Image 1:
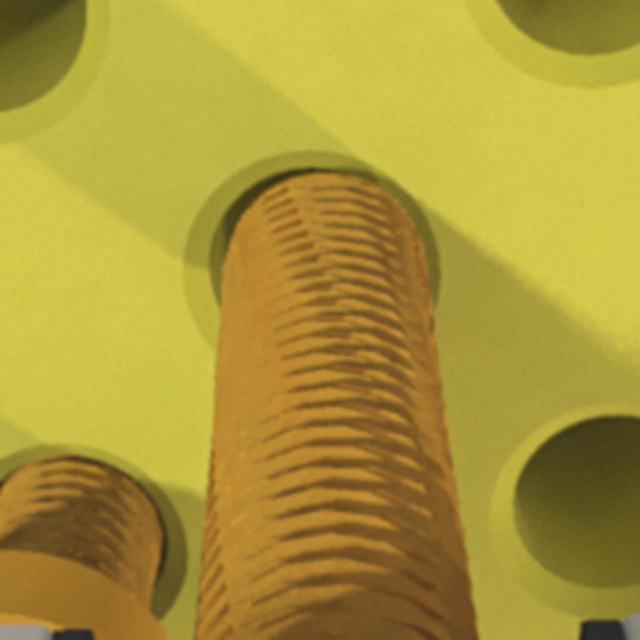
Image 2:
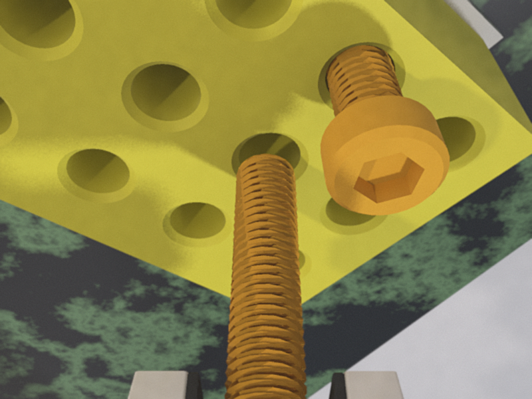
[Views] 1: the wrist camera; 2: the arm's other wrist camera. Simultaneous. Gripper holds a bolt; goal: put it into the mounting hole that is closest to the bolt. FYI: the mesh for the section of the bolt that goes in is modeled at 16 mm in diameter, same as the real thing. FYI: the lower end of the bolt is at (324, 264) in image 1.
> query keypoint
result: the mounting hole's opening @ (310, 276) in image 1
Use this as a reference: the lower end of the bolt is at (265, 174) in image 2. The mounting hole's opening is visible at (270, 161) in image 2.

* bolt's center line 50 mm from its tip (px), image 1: (333, 600)
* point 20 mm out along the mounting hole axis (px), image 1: (299, 376)
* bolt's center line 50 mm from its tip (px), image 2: (265, 337)
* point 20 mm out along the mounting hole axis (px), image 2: (274, 217)
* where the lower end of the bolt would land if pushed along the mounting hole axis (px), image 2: (265, 167)
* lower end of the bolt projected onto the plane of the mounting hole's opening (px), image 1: (326, 251)

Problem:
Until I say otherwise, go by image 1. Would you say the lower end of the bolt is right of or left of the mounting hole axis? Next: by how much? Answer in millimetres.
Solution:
right, 1.0 mm

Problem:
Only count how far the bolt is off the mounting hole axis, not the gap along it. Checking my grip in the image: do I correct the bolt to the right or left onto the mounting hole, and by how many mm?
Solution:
Left, 1.0 mm

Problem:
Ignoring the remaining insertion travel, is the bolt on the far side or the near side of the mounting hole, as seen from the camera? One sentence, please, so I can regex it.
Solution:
It is on the near side.

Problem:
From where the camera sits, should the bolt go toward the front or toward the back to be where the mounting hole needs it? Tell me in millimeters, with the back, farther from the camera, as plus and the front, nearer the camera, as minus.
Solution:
+2.2 mm

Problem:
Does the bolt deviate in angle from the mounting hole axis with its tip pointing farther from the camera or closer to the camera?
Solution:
closer

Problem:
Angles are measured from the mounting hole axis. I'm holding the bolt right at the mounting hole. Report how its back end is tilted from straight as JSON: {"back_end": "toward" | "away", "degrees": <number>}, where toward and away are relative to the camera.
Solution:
{"back_end": "away", "degrees": 2}

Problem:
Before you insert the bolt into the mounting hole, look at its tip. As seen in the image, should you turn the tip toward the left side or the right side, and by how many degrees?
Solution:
The right side, 3 degrees

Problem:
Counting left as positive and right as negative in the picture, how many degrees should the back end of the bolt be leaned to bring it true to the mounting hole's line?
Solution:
3°

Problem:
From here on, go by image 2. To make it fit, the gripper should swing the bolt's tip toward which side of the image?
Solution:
Left

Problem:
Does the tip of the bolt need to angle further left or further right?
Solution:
Further left
